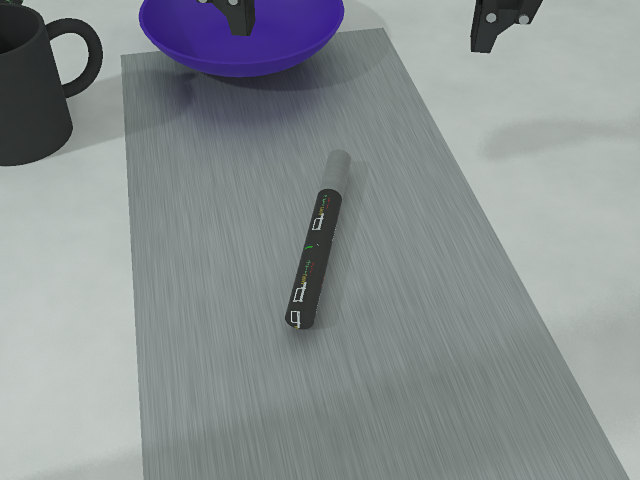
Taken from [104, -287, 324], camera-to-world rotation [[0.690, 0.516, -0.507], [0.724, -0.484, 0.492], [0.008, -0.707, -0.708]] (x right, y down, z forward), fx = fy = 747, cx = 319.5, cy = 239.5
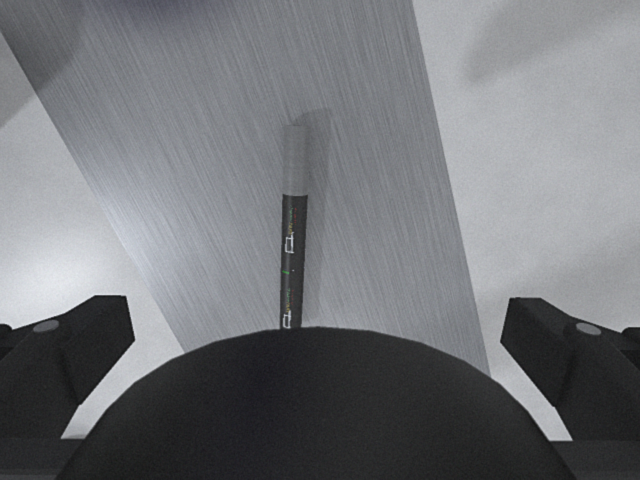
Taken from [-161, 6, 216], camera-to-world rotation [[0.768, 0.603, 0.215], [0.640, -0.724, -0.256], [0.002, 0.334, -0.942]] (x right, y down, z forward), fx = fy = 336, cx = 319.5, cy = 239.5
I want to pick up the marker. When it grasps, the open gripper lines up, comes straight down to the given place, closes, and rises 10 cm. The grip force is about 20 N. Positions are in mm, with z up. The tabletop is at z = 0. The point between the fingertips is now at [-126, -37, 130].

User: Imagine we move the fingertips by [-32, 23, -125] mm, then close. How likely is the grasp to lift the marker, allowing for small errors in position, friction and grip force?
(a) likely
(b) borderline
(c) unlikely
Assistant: a

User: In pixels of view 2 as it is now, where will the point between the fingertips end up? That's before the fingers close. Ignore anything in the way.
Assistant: [302, 150]
